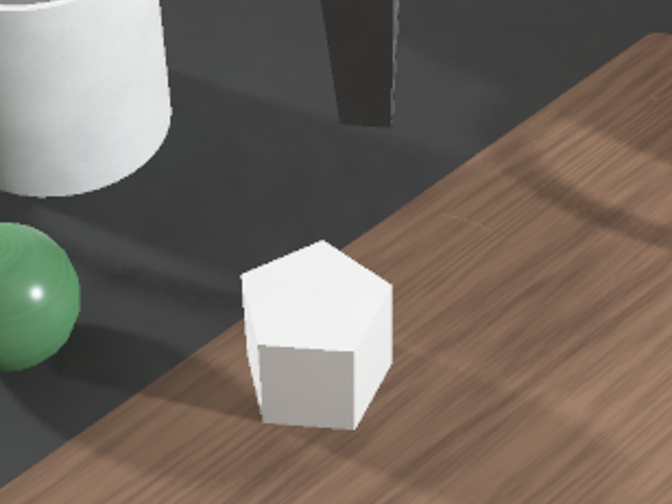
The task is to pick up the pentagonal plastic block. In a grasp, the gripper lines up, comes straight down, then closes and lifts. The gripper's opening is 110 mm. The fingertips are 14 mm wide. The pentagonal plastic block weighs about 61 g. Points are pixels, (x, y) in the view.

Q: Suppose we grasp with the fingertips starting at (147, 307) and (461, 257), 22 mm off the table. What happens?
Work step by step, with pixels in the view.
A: Way in: clear.
The fingers overlap it by 19 mm from their tips.
They meet a corner or a slope.
That's too steep for friction to hold.
Answer: It slips out as the fingers close.
